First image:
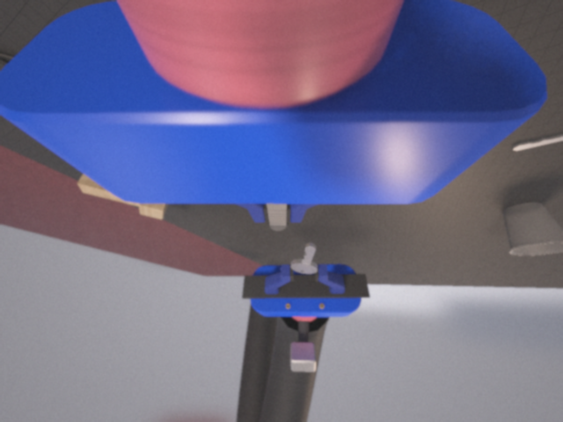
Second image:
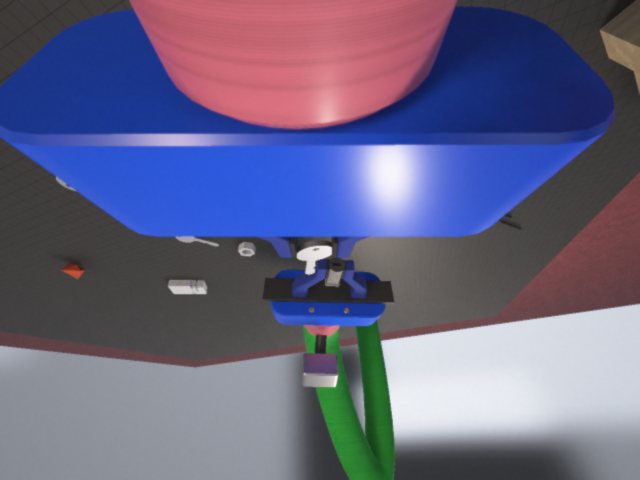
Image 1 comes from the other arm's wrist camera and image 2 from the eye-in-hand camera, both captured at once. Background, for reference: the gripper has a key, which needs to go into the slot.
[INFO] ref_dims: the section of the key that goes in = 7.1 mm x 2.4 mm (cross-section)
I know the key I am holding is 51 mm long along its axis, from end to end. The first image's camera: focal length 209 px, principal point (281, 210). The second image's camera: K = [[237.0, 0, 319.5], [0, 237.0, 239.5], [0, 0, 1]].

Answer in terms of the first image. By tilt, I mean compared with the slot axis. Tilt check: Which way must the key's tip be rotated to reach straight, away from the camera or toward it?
The tip must be rotated 9° toward the camera.

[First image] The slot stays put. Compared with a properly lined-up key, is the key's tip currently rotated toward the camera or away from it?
The tip is rotated 9° away from the camera.

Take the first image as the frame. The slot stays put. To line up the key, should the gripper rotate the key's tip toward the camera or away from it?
Rotate the tip 9° toward the camera.

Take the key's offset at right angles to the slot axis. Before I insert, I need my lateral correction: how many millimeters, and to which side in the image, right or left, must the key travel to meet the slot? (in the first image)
23.1 mm, left

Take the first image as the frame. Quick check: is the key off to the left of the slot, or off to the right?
It's off to the right.

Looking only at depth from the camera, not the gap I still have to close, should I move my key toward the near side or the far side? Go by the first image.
Toward the far side.

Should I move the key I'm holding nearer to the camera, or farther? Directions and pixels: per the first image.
I should move it farther.
